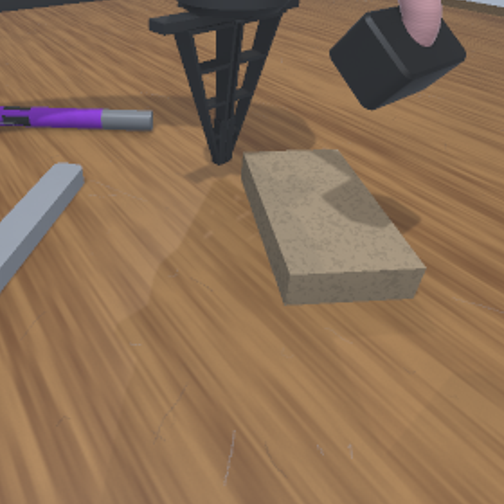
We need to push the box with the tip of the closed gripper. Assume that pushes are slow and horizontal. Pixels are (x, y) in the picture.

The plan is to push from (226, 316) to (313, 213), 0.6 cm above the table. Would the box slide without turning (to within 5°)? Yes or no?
No
